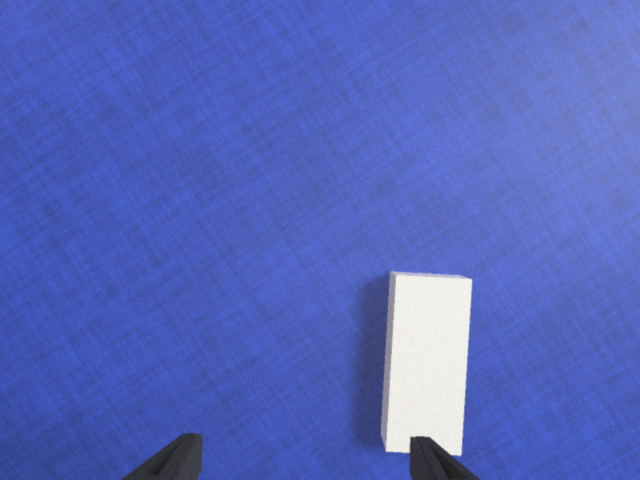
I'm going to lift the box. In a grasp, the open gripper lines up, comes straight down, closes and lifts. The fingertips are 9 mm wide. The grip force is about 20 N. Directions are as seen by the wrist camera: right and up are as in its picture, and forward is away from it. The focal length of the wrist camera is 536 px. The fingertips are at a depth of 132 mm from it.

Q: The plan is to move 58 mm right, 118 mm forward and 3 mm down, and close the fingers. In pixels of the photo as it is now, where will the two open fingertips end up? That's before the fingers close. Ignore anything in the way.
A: (381, 357) and (490, 358)

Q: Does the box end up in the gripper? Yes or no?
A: Yes
